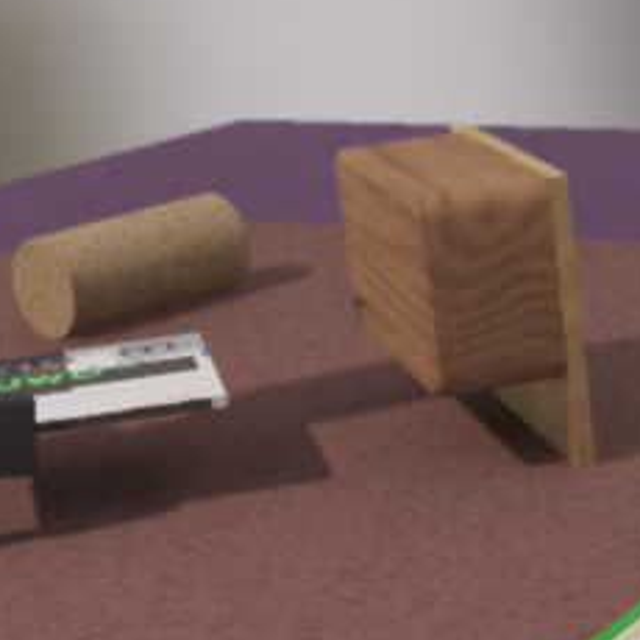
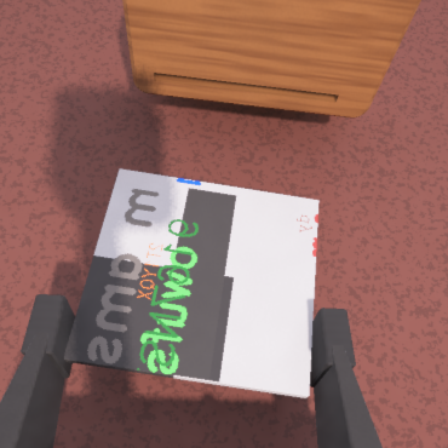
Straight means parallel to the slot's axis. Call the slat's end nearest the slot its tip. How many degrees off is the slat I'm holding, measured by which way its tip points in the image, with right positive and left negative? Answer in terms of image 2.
3°
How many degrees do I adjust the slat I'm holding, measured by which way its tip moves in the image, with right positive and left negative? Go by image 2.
-3°
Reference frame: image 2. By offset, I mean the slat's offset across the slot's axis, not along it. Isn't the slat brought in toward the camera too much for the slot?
No
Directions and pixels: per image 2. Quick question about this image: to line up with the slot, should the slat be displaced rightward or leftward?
It should be displaced rightward.
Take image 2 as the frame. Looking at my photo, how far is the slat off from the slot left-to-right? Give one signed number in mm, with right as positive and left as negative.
-6.7 mm
